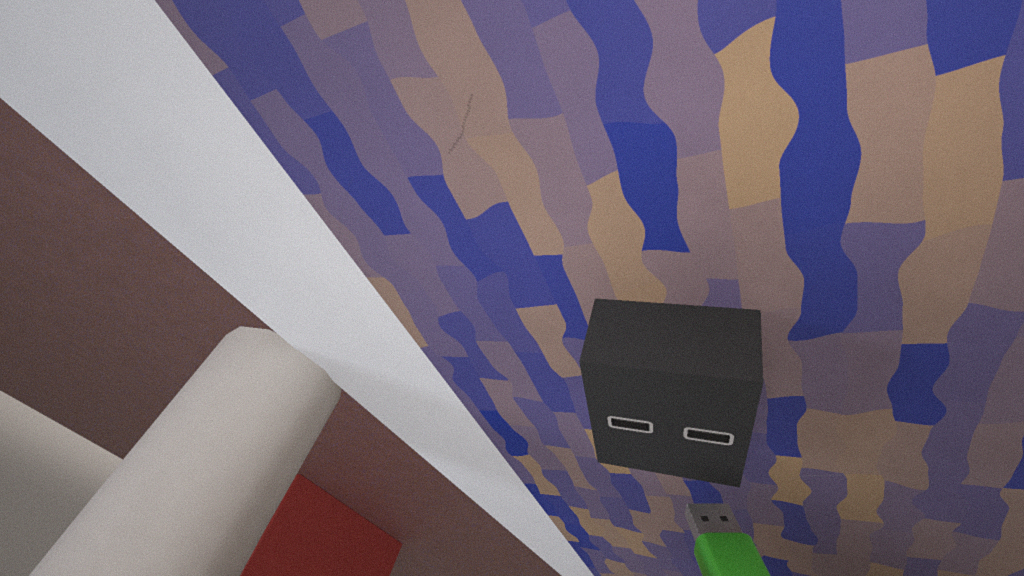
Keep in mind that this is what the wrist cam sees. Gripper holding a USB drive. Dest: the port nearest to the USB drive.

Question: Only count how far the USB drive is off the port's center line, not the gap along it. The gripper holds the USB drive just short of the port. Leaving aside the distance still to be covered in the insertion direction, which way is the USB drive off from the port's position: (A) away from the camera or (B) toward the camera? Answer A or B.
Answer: B

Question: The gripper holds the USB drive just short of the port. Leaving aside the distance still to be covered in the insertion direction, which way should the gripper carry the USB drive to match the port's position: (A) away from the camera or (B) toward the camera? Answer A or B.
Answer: A

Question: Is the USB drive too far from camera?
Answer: No

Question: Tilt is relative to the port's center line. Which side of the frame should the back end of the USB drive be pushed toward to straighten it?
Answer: Left

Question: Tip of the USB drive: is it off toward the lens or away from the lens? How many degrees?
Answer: Away from the lens, 21°

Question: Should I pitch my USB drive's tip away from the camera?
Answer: No.

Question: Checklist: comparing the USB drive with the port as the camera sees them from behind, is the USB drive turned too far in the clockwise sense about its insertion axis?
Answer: Yes

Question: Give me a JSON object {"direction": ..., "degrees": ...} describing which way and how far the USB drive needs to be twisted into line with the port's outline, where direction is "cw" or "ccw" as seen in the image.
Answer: {"direction": "ccw", "degrees": 8}
